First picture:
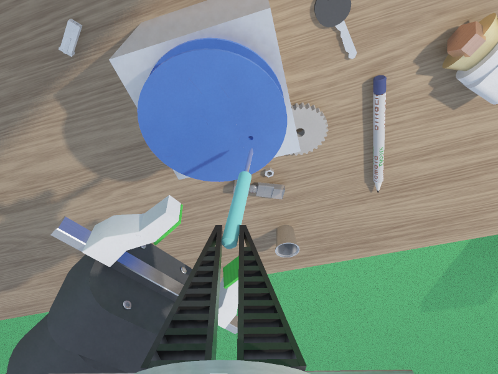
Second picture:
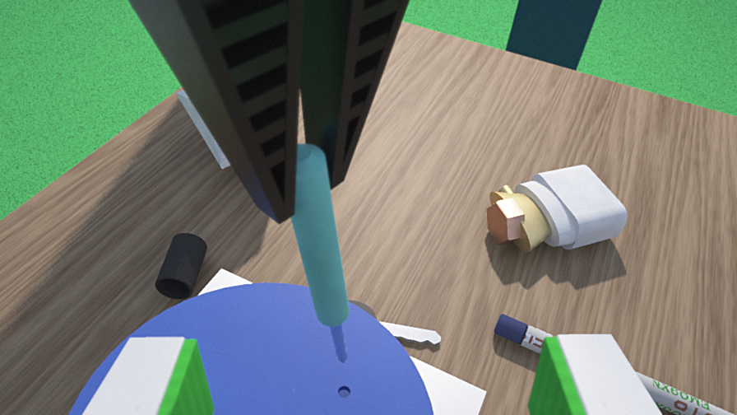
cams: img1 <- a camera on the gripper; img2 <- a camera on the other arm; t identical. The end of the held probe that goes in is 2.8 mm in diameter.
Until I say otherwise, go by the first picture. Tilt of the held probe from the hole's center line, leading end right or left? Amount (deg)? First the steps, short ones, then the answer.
Leading end at [251, 148]
50 mm back along its center line: [238, 203]
If it were straight, that would be at [253, 204]
The difference has a component of 15.2 px left
At about 1.96 px/mm, that's 15.2 / 1.96 = 7.8 mm
Its rear end leans asin(7.8 / 50) = 9° that way, so its leading end points right
Answer: right, 9°
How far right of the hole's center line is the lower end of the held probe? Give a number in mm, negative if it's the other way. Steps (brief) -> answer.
Leading end at [251, 148], hole at [250, 138]
Gap along the axis ≈ 13.3 mm
Pushed straight in, it lands at [251, 136]
Its miss has a component of 1.0 px right
Scale that way ≈ 1.51 px/mm
Offset = 1.0 / 1.51 = 0.7 mm
Answer: 0.7
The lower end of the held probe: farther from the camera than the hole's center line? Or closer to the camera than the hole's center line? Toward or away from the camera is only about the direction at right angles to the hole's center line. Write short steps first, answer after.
The first picture: leading end at [251, 148], hole at [250, 138]
The second picture: leading end at [343, 362], hole at [344, 391]
Let g be the gap along the axis, d the offset away from the first picture's camera, and s the offset to the right in the first picture
s ≈ 0.6 mm
In the first picture it looks 6.2 mm out along the axis: 0.55 g + 0.84 d = 6.2
In the second picture it looks 7.1 mm out along the axis: 0.44 g - 0.56 d + 0.7 s = 7.1
Solving: g = 13.4 mm, d = -1.4 mm
Answer: closer
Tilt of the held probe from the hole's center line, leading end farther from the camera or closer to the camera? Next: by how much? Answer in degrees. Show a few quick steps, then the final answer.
If it were straight, the held probe would be seen about 35° from end-on
It's seen about 35° from end-on
Its rear end leans 35 - 35 = 0°
Answer: 0°
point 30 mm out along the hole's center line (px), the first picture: [251, 166]
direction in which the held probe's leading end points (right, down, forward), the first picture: [0.14, -0.66, 0.74]
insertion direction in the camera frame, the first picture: [-0.01, -0.67, 0.74]
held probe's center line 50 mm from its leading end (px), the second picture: [320, 255]
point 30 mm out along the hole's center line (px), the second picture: [348, 332]
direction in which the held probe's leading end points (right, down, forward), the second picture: [0.04, 0.61, 0.79]
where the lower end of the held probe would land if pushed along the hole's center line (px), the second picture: [342, 386]
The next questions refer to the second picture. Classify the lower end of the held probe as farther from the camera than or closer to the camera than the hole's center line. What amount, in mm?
farther, 1.3 mm
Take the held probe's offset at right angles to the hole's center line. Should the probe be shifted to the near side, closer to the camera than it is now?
Yes
